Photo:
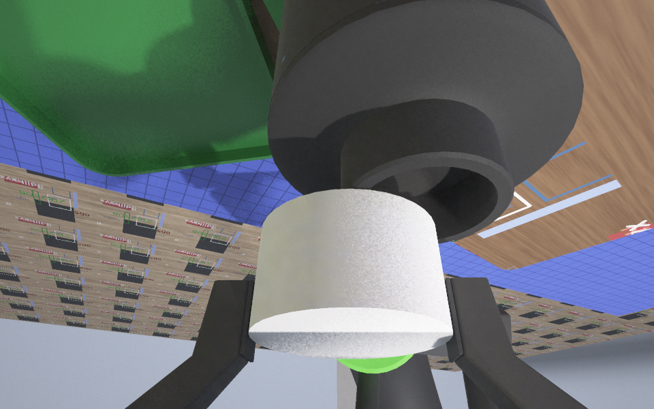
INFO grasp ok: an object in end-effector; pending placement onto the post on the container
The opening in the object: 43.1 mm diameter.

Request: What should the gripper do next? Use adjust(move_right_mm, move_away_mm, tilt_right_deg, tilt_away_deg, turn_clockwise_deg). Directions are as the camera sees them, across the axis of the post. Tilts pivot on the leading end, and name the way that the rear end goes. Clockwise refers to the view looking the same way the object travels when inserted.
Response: adjust(20.7, -11.3, 0, 0, 0)
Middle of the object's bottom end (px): (347, 237)
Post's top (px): (424, 209)
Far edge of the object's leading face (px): (356, 271)
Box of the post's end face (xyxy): [344, 157, 510, 246]
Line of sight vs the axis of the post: 59 degrees
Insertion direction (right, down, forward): [0.01, -0.84, 0.55]
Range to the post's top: 9.5 cm
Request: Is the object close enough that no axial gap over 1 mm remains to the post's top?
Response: Yes
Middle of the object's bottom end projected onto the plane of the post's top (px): (347, 237)
